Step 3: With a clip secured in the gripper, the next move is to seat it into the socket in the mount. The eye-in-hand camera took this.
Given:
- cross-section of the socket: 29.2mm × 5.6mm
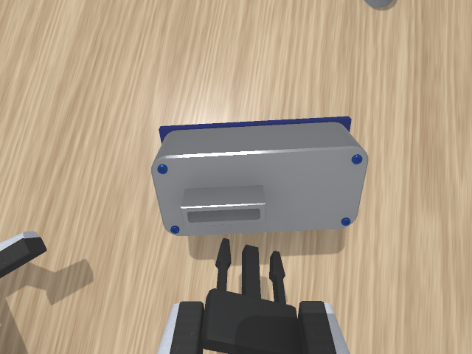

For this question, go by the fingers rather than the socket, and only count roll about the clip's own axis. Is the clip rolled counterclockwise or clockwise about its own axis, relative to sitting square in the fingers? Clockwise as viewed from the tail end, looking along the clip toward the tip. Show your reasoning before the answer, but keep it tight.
Across its tip, its midline runs from (221, 241) to (277, 255)
Square in the fingers, that would run from (220, 249) to (280, 248)
So it's rolled about 20° clockwise
=> Clockwise
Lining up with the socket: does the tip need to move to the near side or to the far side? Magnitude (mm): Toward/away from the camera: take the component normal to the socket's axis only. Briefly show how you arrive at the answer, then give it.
Tip at (250, 248), socket at (223, 215)
Gap along the axis ≈ 0.5 mm
Pushed straight in, it lands at (250, 248)
Its miss has a component of 32.9 px to the far side
Scale that way ≈ 1.81 px/mm
Offset = 32.9 / 1.81 = 18.2 mm
=> Near side, 18.2 mm
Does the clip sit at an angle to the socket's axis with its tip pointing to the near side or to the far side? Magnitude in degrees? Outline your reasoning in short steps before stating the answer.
Tip at (250, 248)
30 mm back along its center line: (251, 313)
If it were straight, that would be at (254, 311)
The difference has a component of 2.0 px to the far side
At about 1.78 px/mm, that's 2.0 / 1.78 = 1.1 mm
Its tail end leans asin(1.1 / 30) = 2° that way, so its tip points to the near side
=> Near side, 2°
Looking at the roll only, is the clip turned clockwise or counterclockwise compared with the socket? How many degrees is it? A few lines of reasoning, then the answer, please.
Across its tip, its midline runs from (221, 241) to (277, 255)
Matched to the socket, that would run from (220, 249) to (280, 248)
So it's rolled about 21° clockwise
=> Clockwise, 21°
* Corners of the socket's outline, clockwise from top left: (186, 211), (260, 208), (260, 219), (188, 222)
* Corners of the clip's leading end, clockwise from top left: (223, 237), (280, 251), (275, 259), (219, 245)
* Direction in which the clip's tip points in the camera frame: [0.02, -0.55, 0.83]
